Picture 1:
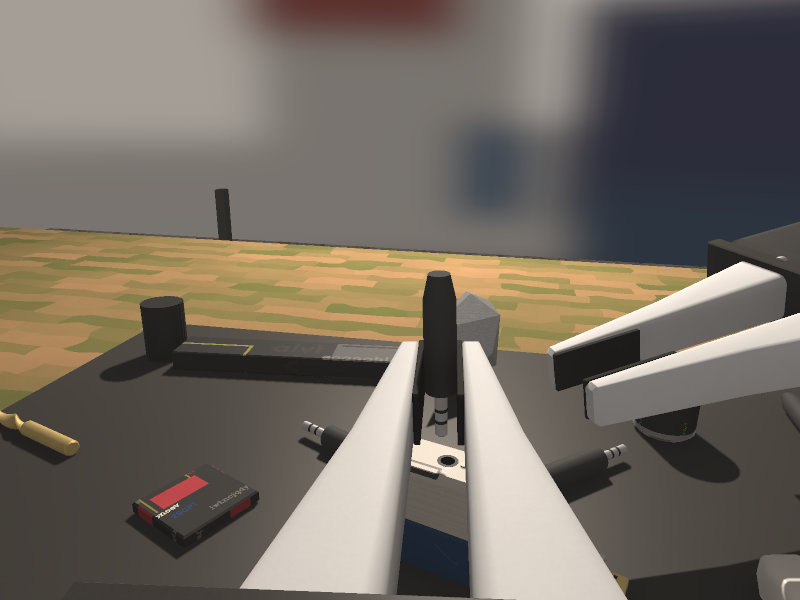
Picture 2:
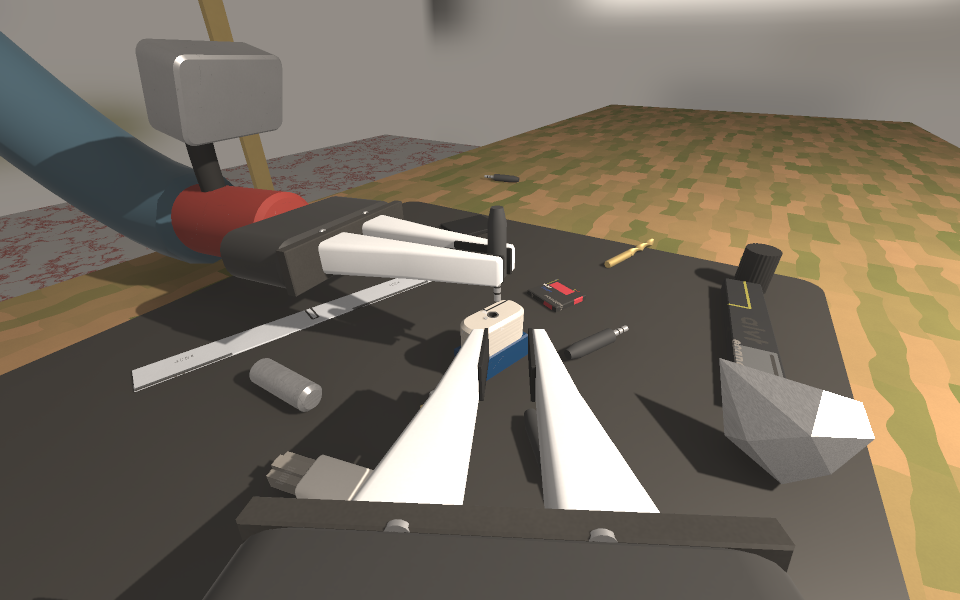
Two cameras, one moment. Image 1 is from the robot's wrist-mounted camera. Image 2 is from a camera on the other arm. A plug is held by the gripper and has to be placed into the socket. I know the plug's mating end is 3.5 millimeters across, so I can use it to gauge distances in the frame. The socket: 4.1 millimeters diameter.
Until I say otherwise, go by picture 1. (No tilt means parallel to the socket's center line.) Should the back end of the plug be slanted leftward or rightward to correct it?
It should be slanted rightward.
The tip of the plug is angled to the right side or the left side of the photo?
It is angled to the right side.
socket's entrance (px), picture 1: [447, 460]
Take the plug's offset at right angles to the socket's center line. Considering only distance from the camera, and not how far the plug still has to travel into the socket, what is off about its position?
It is too far from the camera
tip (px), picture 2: [497, 300]
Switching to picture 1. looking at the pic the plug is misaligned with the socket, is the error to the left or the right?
to the left
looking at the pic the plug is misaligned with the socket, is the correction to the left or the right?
to the right
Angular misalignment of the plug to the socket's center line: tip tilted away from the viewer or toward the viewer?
away
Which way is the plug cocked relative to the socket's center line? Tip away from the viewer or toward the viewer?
away
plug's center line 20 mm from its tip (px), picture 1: [440, 370]
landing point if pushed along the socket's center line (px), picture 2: [496, 313]
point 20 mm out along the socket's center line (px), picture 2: [493, 279]
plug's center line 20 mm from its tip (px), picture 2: [497, 263]
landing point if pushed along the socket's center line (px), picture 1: [440, 457]
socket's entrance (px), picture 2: [492, 314]
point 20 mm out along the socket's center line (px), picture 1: [450, 396]
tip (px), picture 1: [441, 434]
